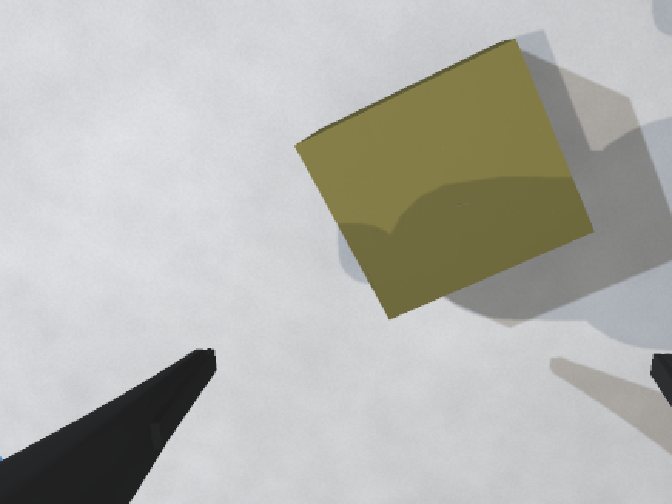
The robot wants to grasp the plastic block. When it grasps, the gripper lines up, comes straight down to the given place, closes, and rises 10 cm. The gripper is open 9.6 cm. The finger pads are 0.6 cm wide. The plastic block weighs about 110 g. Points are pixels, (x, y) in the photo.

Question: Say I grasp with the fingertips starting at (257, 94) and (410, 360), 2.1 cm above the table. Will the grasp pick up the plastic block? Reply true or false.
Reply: false
